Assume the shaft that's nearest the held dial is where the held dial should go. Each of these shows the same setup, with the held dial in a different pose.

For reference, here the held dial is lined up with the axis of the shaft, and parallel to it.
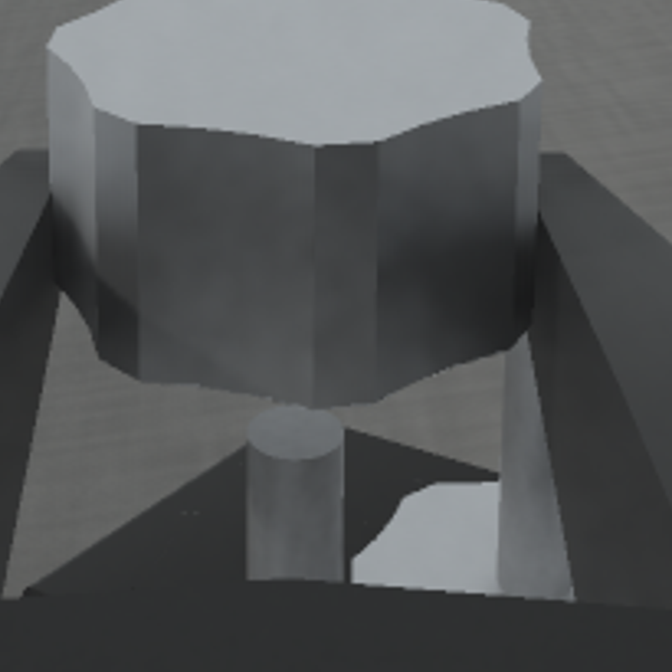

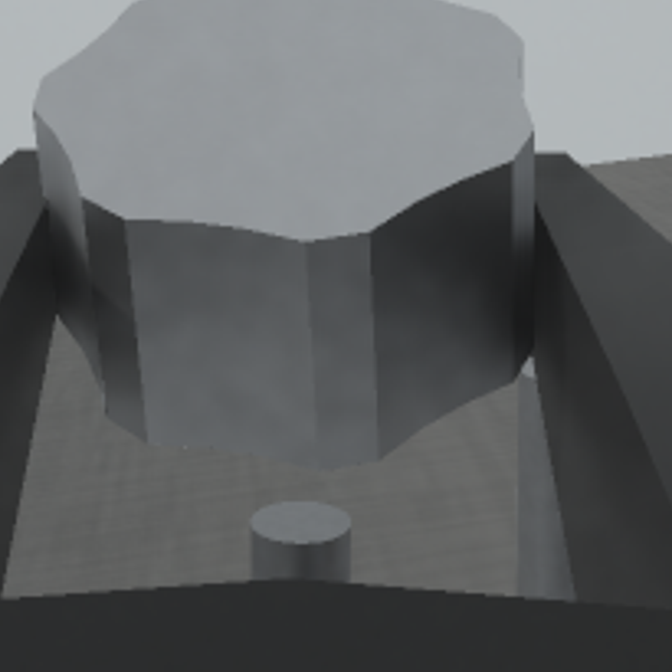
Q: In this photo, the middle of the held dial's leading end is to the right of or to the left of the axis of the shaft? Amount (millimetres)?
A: 0 mm
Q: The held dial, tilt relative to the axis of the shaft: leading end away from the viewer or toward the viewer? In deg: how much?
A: away, 22°
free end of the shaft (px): (300, 521)

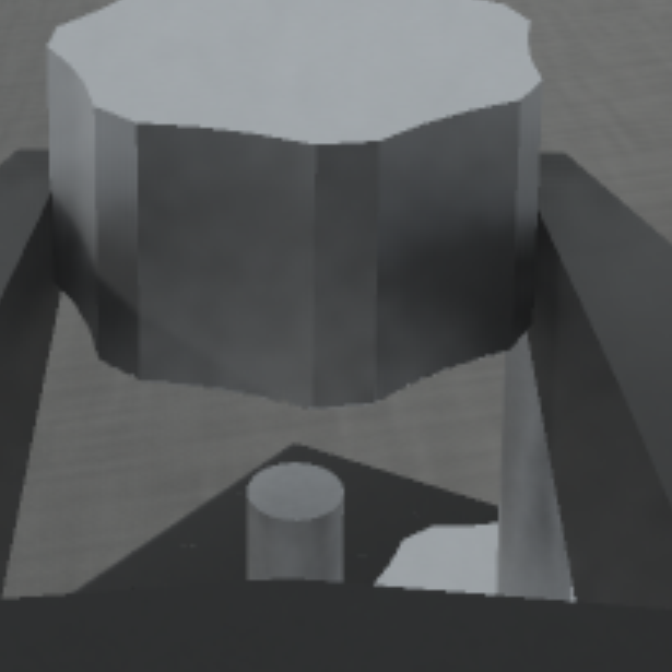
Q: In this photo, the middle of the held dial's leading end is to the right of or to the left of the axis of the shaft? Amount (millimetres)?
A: 0 mm
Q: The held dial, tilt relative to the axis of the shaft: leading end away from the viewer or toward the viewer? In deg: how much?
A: 0°
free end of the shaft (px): (295, 490)

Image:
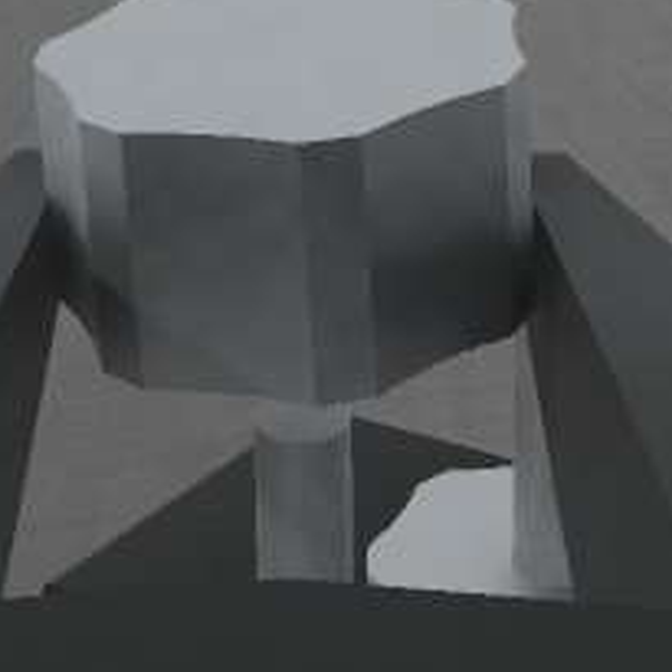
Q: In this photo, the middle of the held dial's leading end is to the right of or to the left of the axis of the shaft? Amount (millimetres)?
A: 0 mm
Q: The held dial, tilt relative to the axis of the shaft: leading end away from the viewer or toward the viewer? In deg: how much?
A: 0°
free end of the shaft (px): (302, 415)

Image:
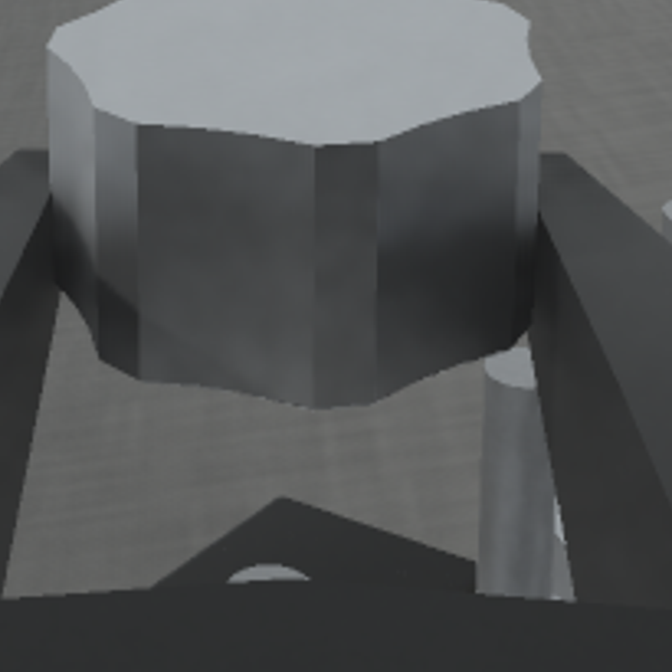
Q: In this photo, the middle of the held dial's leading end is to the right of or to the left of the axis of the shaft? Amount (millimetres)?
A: right, 2 mm
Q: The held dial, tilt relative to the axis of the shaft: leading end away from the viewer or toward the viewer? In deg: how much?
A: 0°
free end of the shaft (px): (268, 595)

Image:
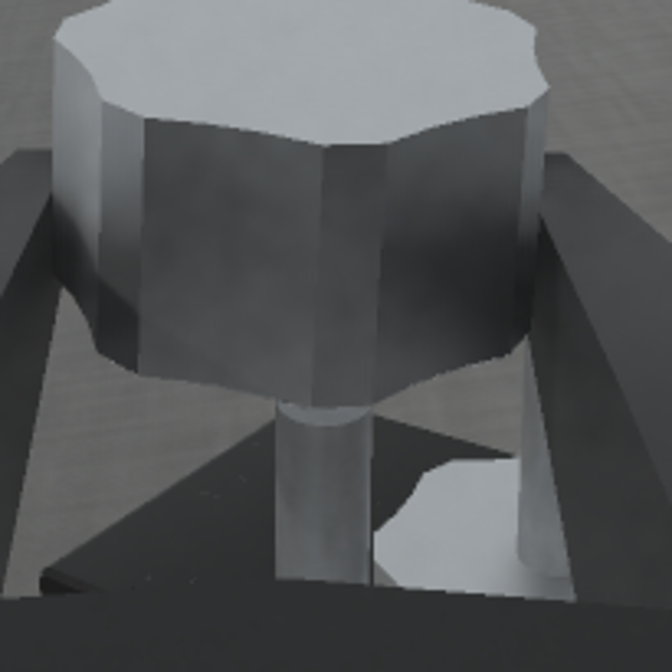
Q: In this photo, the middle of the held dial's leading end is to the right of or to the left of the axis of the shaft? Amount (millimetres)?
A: left, 2 mm
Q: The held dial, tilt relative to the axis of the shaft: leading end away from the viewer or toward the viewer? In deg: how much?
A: 0°
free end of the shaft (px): (324, 399)

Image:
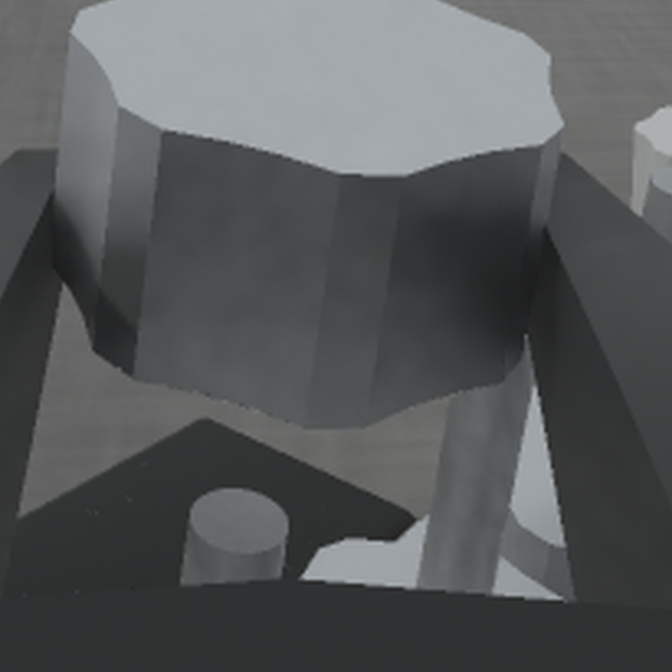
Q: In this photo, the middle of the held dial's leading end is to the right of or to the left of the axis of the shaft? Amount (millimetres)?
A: right, 1 mm
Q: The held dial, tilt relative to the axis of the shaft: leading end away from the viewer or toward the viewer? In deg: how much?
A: away, 1°
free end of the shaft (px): (239, 520)

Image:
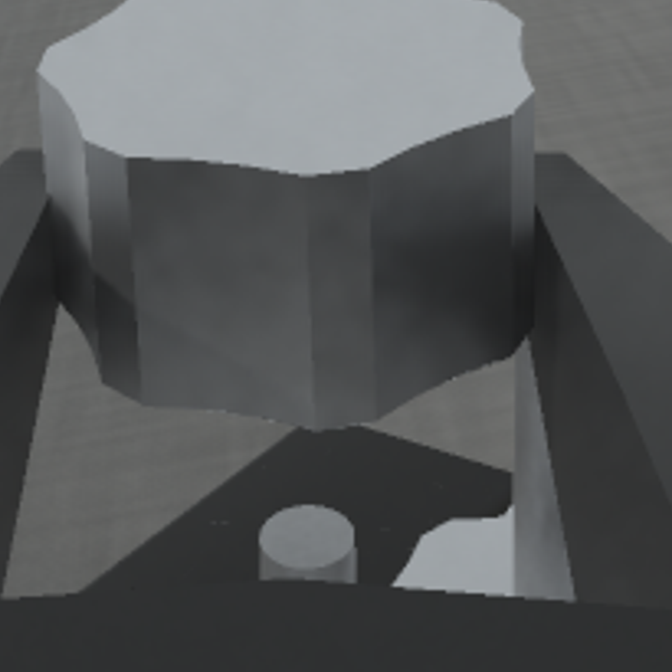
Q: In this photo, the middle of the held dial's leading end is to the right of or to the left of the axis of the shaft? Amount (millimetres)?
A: 0 mm
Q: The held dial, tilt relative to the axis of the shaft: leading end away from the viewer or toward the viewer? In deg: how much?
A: 0°
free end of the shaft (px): (307, 536)
